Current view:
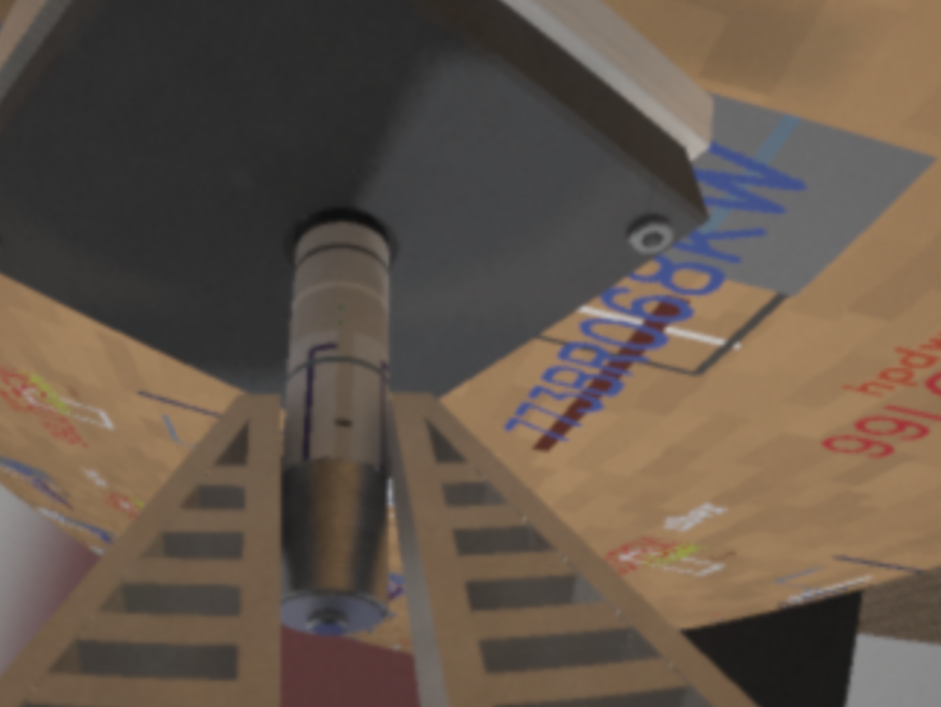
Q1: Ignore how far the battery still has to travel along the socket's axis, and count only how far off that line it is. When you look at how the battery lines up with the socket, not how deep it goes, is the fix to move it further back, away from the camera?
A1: Yes

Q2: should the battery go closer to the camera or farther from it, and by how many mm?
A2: farther from the camera, 2.1 mm

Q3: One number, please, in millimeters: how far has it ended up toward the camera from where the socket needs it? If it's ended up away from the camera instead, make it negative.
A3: +2.1 mm
